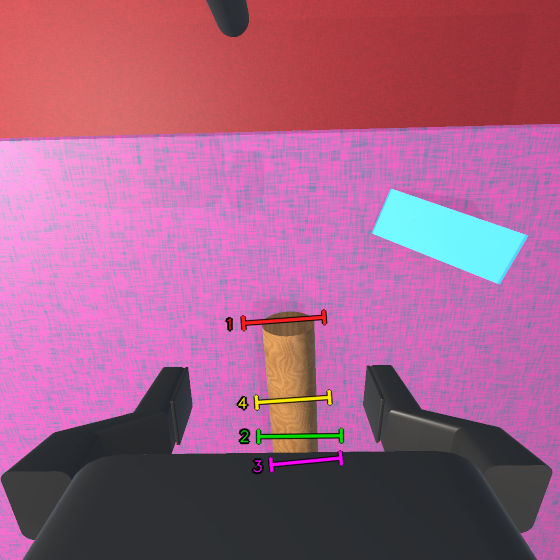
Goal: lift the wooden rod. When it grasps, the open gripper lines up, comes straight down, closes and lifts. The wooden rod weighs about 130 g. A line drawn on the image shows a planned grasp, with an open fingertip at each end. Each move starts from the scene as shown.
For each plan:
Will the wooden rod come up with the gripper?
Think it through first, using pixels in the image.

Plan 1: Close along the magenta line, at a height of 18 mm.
Open fingertips: [271, 464] and [340, 458]
Way in: clear.
The fingers overlap it by 23 mm from their tips.
Width at the pads: 40 mm
Once gripped, the pads press on it head-on.
Weight: about 130 g
Center of mass: [293, 409], 64 mm horizontally from the middle of where it's gripped
The pads can hold that.
Answer: Yes.

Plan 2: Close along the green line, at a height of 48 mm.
Open fingertips: [258, 436] and [341, 435]
Way in: clear.
Between the pads: nothing. They close 7 mm short of it.
Answer: No.
